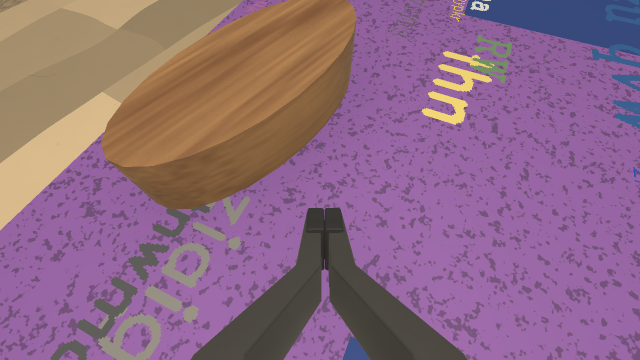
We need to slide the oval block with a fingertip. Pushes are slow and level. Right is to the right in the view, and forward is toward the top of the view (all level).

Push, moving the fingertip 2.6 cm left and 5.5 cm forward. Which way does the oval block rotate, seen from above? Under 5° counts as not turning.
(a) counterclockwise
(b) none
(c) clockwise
b

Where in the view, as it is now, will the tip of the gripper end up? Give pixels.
(269, 118)

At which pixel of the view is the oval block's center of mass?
(256, 93)
